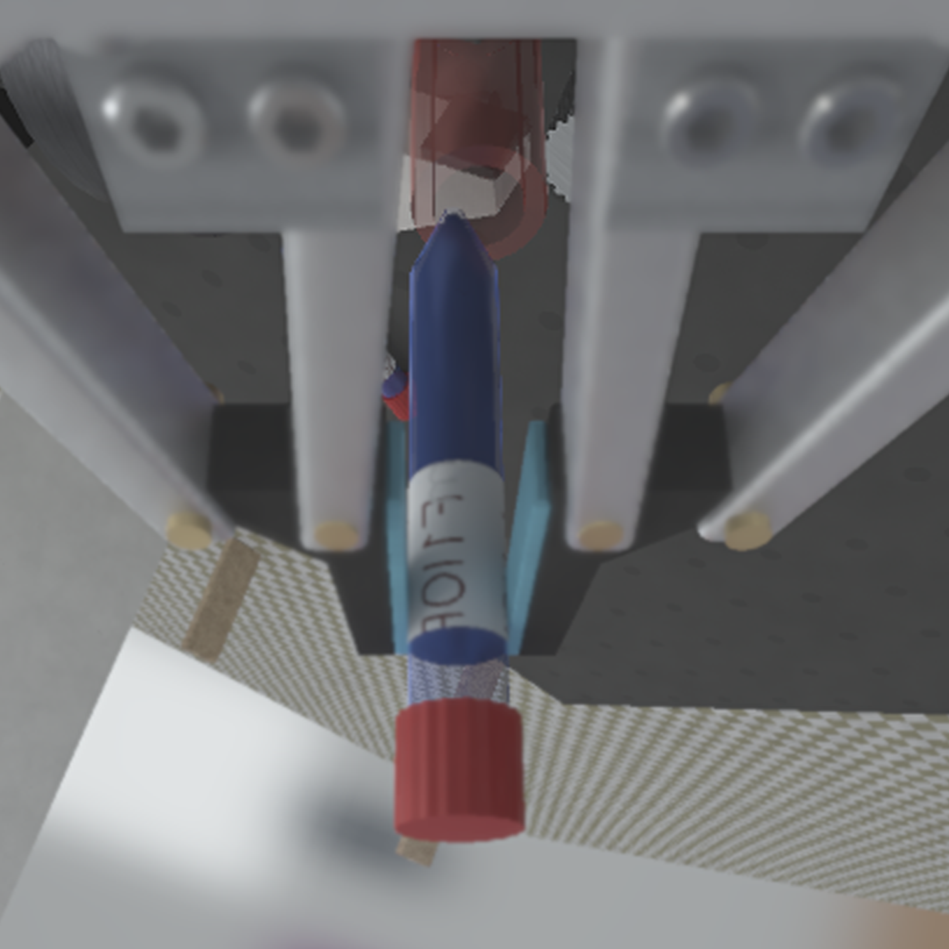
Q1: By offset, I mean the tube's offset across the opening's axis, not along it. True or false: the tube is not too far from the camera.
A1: False
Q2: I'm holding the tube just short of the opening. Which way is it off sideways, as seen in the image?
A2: Left.
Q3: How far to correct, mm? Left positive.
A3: -4.0 mm
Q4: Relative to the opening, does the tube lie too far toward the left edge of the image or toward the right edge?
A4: It lies too far toward the left edge.
